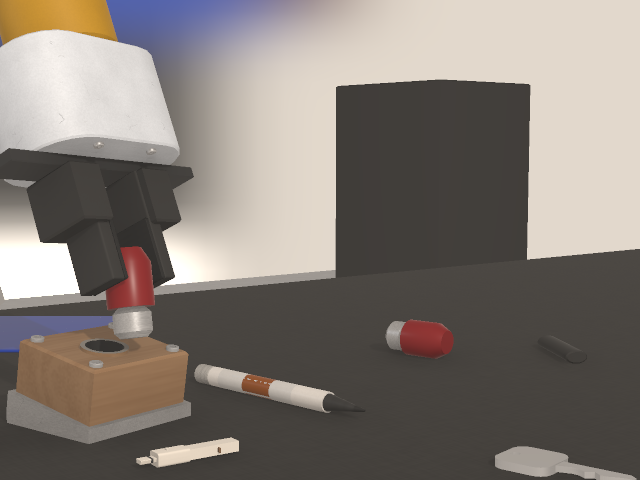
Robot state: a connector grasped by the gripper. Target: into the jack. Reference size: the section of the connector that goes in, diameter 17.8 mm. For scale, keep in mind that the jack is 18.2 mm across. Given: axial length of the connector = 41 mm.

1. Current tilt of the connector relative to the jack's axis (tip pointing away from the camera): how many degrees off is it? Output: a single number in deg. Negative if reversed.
-18.5
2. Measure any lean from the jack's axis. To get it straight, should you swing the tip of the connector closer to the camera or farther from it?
farther
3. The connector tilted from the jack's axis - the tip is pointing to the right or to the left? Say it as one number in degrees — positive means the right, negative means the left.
10.7
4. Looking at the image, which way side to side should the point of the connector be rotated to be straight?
Left
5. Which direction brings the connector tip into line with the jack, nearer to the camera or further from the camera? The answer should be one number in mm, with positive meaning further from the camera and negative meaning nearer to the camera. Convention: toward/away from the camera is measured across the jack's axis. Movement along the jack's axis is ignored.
6.9
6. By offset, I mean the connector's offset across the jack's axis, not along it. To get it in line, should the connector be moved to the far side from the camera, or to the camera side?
To the far side from the camera, 6.9 mm.
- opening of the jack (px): [104, 346]
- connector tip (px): [134, 337]
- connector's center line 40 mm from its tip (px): [125, 251]
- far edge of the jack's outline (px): [105, 340]
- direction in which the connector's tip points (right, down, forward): [0.11, 0.99, -0.10]
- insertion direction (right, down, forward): [-0.13, 0.97, 0.19]
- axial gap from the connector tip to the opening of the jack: 7.1 mm
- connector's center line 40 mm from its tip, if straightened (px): [142, 253]
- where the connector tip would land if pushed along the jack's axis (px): [132, 352]
